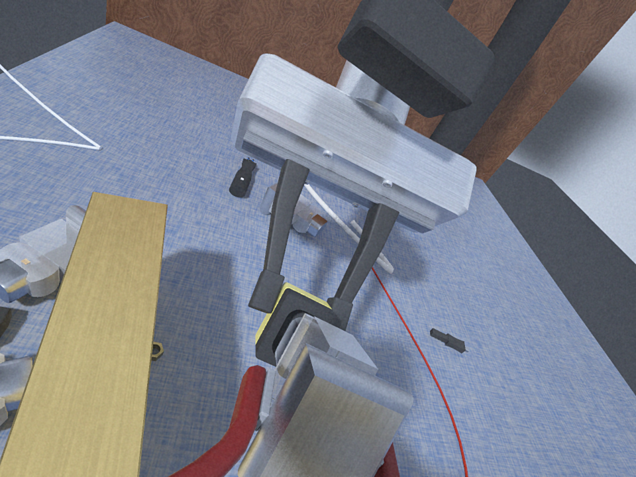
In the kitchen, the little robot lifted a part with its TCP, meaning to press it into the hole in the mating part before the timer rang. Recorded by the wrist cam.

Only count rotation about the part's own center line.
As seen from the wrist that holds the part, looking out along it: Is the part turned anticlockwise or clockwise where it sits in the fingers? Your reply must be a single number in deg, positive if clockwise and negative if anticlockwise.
0
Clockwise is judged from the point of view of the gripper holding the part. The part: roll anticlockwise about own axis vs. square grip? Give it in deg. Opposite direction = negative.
0
